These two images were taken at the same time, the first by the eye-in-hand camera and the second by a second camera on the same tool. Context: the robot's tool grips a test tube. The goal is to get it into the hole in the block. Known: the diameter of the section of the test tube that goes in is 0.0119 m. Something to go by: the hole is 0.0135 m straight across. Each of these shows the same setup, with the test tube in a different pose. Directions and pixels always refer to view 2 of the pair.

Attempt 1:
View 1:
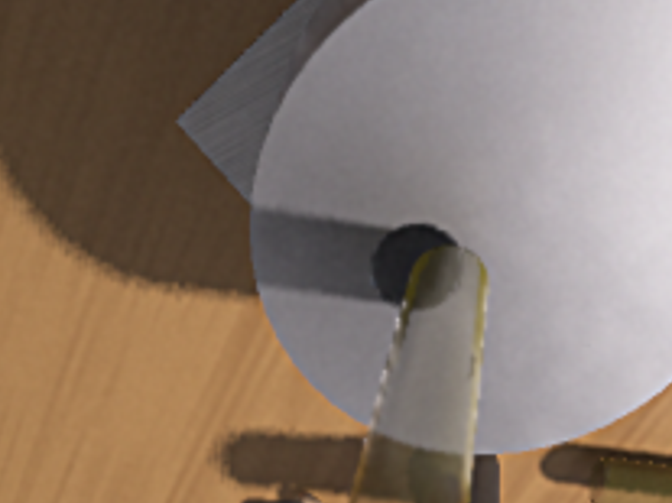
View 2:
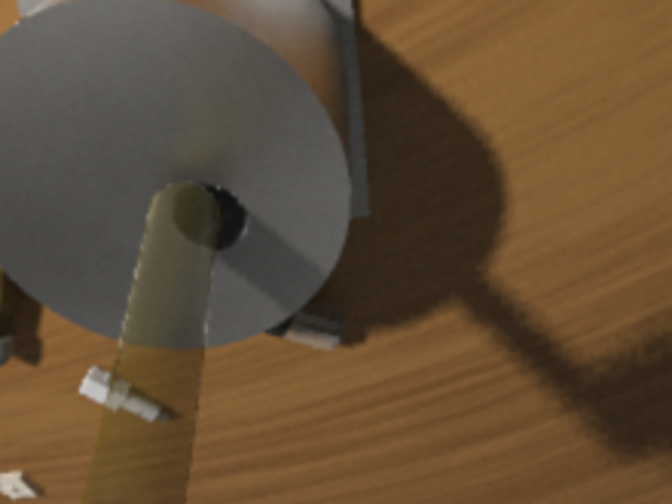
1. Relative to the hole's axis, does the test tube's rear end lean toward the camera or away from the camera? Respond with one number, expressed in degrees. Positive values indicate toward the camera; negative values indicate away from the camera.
-3
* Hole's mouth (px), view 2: (208, 218)

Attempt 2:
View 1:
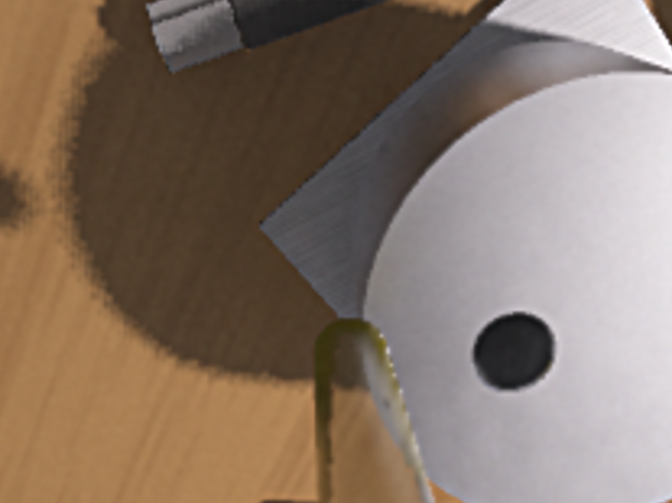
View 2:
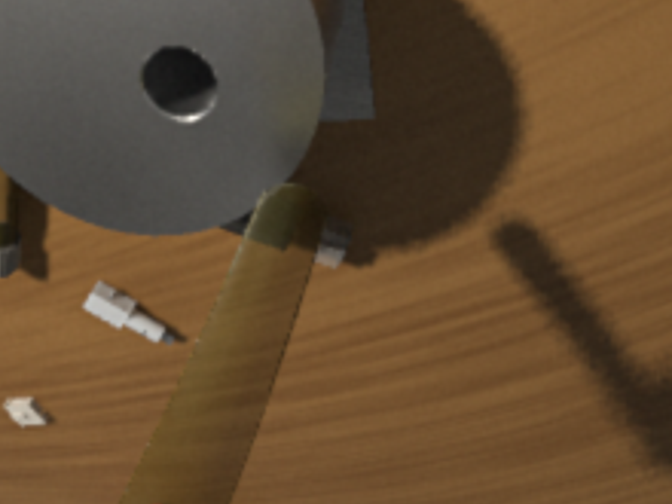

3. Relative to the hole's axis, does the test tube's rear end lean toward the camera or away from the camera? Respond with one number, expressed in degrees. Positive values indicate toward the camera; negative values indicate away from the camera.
-6
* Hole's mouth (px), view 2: (178, 83)

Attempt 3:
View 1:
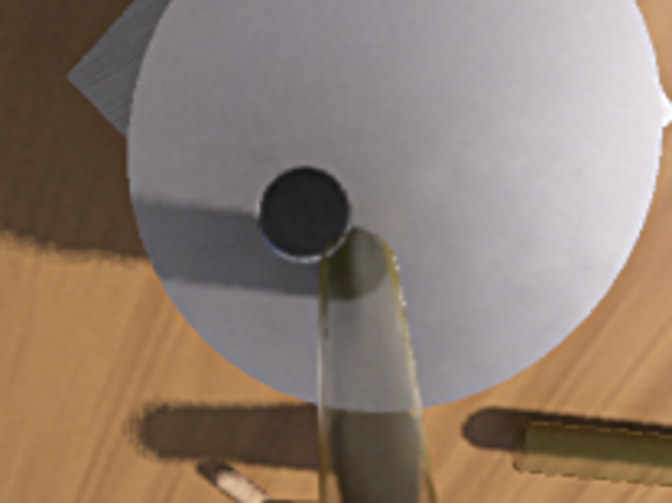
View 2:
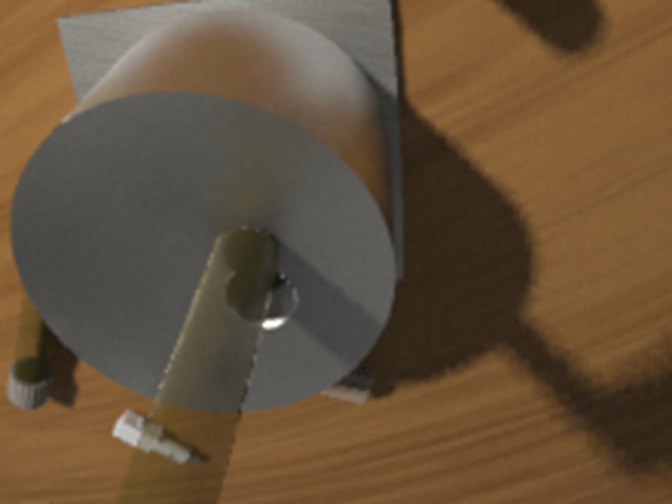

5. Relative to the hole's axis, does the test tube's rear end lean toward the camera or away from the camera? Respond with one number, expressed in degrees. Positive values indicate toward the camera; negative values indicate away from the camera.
0
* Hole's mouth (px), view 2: (259, 297)
